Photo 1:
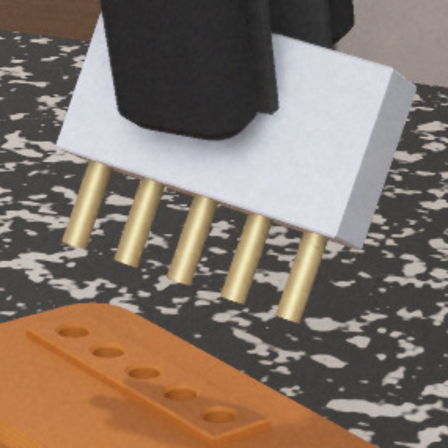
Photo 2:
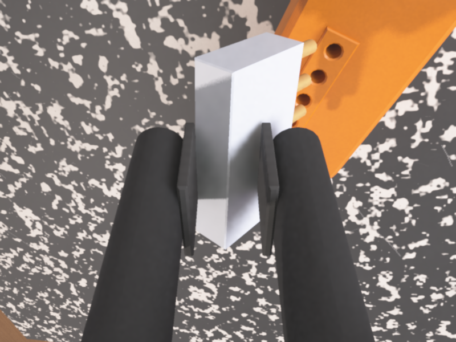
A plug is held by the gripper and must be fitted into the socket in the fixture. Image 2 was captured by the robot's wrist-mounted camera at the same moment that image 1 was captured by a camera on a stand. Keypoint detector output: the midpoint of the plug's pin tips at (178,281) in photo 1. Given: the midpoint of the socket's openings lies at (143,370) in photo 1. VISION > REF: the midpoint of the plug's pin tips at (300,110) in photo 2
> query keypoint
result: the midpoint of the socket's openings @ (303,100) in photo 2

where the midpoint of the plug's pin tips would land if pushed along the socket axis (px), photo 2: (304,84)
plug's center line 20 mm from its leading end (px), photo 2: (251,140)

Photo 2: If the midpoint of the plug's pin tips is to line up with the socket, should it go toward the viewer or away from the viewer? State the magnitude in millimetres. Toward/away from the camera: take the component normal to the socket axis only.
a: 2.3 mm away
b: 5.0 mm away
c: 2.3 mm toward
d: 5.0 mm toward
b

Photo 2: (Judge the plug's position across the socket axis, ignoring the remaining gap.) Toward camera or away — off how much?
5.0 mm toward the camera.

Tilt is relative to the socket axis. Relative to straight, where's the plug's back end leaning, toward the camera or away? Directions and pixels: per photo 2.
It's leaning toward the camera.

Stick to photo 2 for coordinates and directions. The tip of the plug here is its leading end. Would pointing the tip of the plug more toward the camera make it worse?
No
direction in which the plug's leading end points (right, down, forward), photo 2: [0.65, -0.42, 0.64]
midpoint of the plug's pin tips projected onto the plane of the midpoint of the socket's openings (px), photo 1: (178,378)
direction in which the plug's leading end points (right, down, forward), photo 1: [-0.33, 0.94, 0.04]
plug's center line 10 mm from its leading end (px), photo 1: (203,207)
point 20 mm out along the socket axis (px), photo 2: (298,141)

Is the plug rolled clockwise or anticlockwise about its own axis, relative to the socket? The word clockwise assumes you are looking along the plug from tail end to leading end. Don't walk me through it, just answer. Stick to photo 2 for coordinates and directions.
anticlockwise

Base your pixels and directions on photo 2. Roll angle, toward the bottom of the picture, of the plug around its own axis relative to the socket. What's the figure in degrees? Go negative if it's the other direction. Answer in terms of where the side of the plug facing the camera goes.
-22
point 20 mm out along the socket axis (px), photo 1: (143,227)
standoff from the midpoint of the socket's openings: 13.6 mm

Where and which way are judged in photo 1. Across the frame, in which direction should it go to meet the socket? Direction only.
left

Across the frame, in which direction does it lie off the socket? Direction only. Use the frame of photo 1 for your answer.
right
